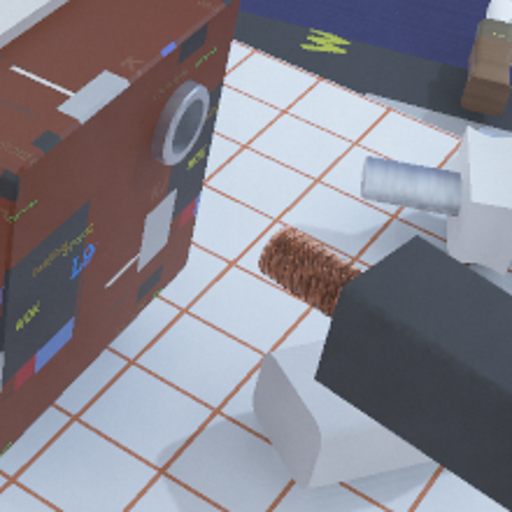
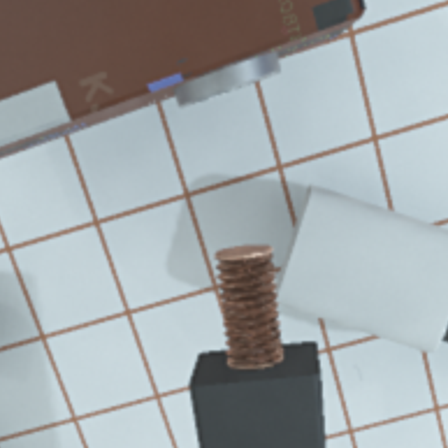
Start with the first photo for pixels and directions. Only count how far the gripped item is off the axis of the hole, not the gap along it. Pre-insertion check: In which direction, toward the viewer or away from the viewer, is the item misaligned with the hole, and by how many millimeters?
Away from the viewer, 2.3 mm

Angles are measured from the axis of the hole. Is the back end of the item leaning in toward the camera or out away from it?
toward

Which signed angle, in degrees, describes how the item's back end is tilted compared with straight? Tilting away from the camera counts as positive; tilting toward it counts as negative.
-10°

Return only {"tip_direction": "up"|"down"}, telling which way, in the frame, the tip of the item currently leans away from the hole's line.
{"tip_direction": "up"}

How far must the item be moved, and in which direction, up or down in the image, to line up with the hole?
12.9 mm up

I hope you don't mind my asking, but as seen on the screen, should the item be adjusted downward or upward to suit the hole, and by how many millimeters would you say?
Upward, 12.9 mm
